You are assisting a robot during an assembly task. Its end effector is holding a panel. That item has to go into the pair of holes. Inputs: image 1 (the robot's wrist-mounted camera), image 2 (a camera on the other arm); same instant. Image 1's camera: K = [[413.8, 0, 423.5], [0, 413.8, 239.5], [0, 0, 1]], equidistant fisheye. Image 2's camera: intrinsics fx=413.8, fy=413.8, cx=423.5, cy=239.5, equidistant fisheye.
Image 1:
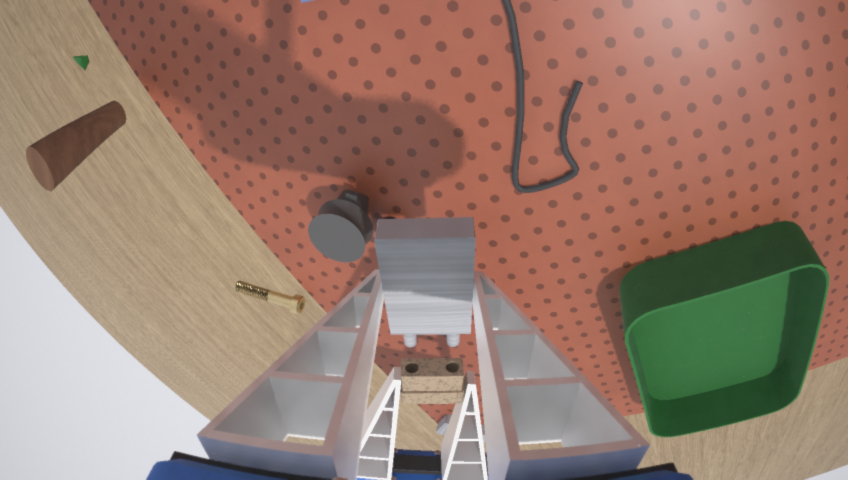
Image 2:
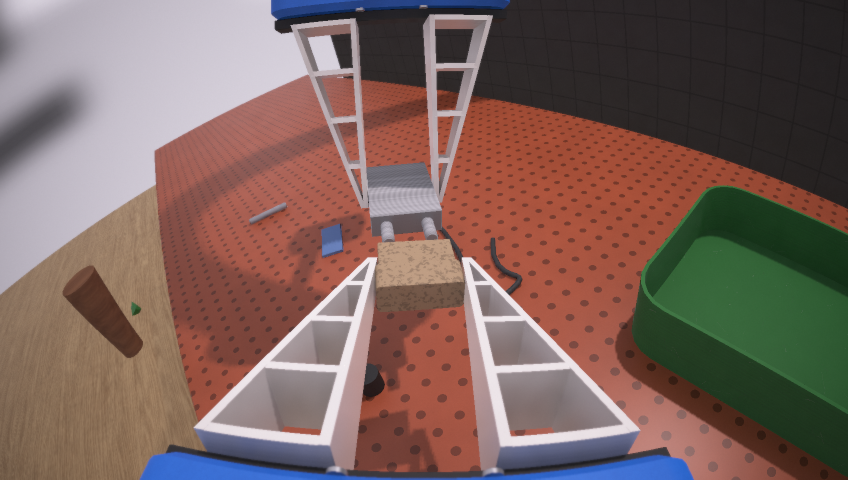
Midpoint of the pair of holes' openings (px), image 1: [432, 367]
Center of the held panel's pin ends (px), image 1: [431, 342]
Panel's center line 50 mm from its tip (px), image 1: [427, 276]
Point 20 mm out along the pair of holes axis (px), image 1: [432, 347]
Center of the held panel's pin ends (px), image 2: [410, 240]
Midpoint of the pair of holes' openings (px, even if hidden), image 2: [413, 250]
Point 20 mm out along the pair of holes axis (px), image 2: [410, 226]
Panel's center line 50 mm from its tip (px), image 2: [400, 193]
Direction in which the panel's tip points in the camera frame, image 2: [0.15, 0.58, -0.80]
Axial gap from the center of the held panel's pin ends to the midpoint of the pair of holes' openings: 0.0156 m
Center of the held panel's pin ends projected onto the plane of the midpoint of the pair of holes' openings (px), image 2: [413, 260]
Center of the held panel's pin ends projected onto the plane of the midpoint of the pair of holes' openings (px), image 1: [431, 358]
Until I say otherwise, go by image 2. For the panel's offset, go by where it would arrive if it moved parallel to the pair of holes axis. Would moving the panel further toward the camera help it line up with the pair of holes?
Yes
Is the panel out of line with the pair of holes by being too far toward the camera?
No
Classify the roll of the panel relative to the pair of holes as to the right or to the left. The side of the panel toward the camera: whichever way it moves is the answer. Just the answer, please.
Left
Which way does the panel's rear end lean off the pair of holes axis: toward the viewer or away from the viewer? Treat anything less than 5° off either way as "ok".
ok
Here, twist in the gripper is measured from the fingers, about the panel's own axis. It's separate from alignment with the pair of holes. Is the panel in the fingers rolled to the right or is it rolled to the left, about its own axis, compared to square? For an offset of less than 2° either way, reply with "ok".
ok
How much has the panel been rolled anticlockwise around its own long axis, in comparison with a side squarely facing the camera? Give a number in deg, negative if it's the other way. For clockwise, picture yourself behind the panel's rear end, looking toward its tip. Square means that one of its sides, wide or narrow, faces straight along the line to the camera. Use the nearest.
8
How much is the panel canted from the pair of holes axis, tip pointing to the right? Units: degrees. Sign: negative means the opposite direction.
2
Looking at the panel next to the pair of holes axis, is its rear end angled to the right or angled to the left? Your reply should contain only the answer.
Left
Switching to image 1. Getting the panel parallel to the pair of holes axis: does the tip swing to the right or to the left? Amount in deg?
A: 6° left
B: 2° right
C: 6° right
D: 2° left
D
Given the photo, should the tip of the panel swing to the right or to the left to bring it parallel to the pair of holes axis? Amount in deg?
Left, 2°
